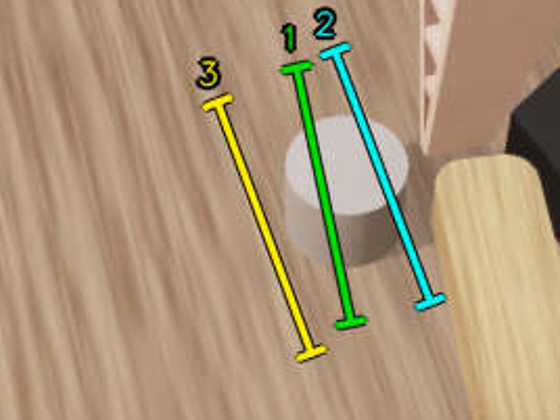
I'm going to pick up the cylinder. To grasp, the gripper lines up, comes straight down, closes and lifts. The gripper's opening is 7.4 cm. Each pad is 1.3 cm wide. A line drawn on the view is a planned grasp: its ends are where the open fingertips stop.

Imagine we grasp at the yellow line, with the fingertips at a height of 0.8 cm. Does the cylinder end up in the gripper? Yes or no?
No
